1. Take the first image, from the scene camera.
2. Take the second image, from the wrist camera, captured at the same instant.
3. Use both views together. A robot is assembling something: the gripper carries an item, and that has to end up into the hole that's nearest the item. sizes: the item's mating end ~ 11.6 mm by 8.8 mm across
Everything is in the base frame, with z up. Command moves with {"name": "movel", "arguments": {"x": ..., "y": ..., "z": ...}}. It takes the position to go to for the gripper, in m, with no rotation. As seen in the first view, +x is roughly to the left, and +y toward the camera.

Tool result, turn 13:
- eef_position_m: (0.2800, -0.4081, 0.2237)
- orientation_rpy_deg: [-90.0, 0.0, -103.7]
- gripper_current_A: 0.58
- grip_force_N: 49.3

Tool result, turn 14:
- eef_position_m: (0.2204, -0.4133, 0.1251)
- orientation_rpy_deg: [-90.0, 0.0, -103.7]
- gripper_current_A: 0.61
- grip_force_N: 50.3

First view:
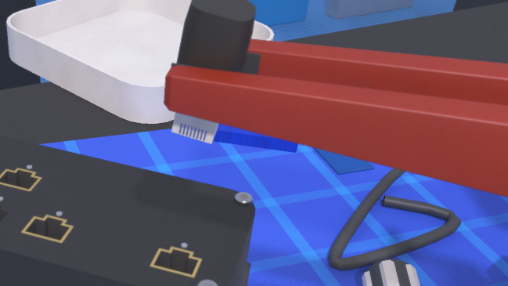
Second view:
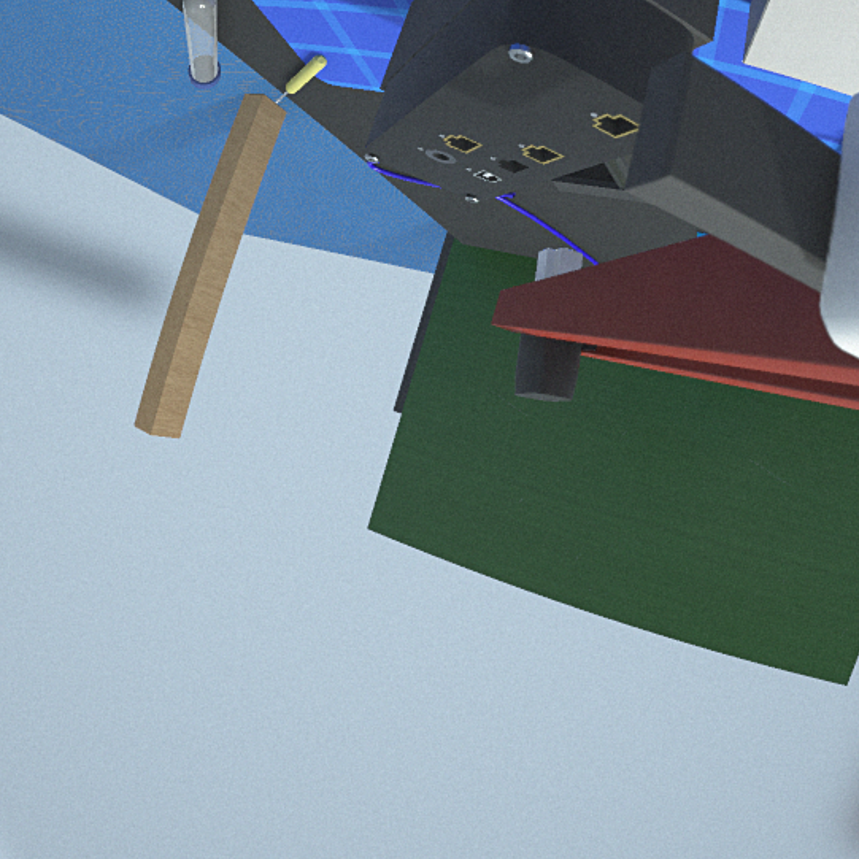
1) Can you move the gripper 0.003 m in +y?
{"name": "movel", "arguments": {"x": 0.2204, "y": -0.4103, "z": 0.1251}}
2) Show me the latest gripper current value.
0.61 A
